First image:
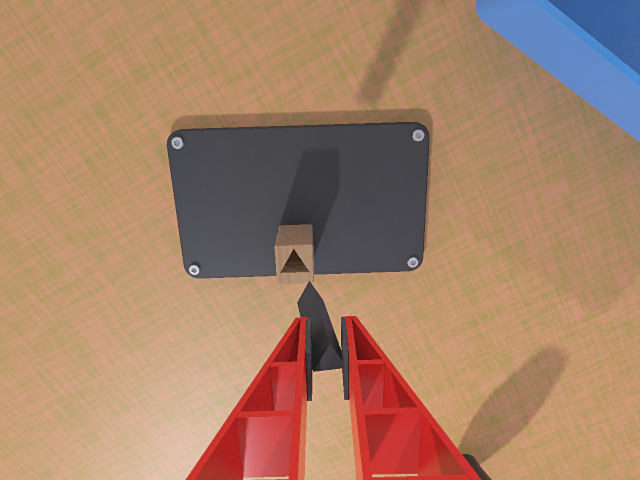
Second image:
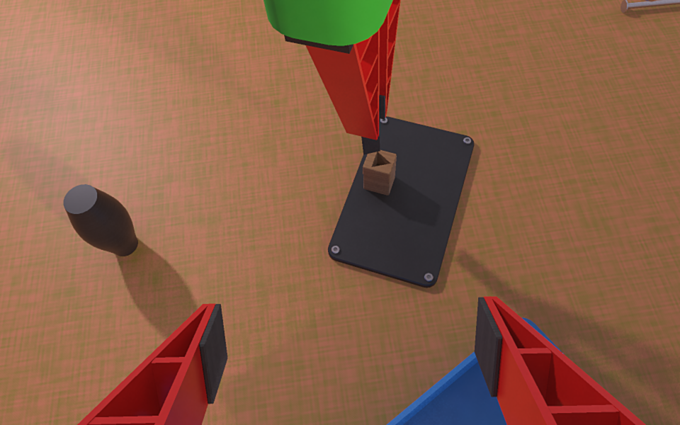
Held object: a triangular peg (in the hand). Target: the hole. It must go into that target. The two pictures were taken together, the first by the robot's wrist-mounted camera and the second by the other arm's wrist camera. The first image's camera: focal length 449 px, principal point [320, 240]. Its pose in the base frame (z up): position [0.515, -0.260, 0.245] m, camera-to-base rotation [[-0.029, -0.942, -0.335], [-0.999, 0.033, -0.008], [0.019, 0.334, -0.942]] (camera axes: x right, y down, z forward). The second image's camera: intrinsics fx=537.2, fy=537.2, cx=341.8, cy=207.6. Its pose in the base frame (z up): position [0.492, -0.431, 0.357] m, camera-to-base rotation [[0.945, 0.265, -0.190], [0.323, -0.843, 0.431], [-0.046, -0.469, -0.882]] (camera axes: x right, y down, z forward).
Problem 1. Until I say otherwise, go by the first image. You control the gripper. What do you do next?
Tilt the triangular peg's rear end 8° left, pivoting on its leading end. Move the triangular peg 7 mm left and 4 mm toward the camera. Then guide it straight in.
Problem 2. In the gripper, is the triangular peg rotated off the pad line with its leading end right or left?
left
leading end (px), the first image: [309, 294]
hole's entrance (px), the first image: [294, 264]
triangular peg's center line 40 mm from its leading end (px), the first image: [327, 352]
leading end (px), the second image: [370, 148]
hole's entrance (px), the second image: [379, 160]
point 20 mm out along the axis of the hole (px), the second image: [380, 142]
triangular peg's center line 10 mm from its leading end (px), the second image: [370, 140]
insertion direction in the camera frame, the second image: [0.05, 0.47, 0.88]
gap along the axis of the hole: 21 mm
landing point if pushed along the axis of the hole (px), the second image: [370, 167]
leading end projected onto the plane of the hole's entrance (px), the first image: [310, 272]
